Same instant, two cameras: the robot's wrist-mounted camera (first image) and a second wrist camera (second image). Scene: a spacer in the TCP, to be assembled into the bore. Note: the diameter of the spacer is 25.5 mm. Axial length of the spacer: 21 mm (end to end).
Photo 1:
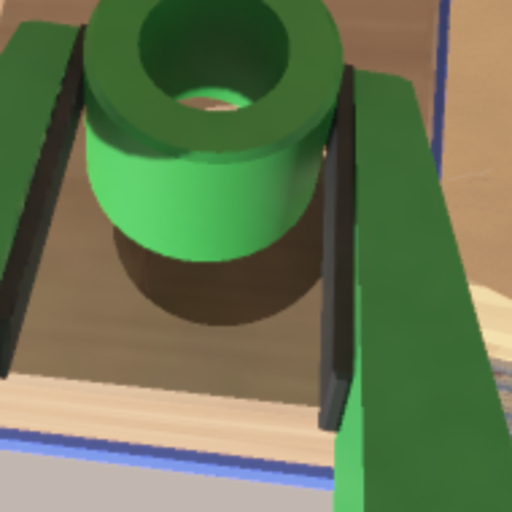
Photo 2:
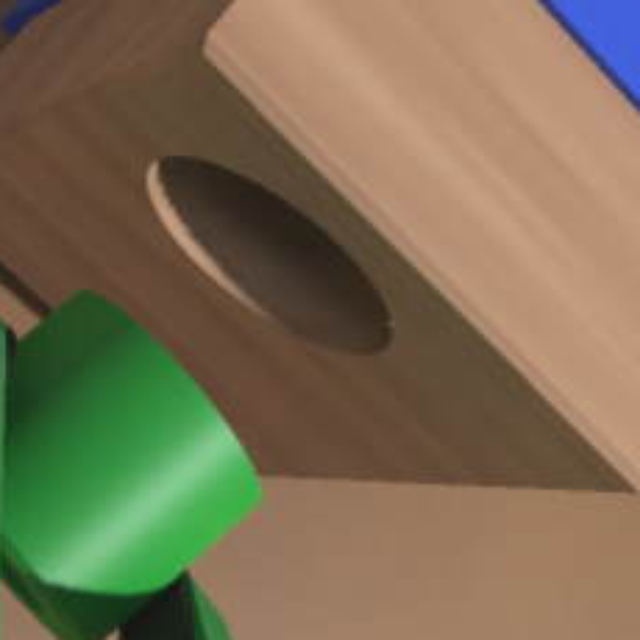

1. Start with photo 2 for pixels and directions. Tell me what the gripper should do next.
Tilt the spacer's tail end 12° to the right and 4° toward the viewer, pivoting on its leading end. Then guide it straight in.
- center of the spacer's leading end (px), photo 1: x=202, y=154
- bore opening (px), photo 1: x=226, y=211
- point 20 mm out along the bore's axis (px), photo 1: x=202, y=142
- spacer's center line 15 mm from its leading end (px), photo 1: x=210, y=80
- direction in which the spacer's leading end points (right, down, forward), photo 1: [-0.04, 0.61, 0.79]
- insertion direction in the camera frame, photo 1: [0.15, 0.52, 0.84]
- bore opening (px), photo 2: x=267, y=258
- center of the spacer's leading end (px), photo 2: x=167, y=398
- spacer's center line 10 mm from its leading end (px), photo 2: x=84, y=468
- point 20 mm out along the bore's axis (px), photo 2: x=143, y=422
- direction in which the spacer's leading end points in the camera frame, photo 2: [0.73, -0.63, 0.26]
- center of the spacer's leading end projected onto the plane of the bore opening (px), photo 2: x=271, y=262
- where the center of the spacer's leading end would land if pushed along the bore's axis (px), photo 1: x=222, y=211
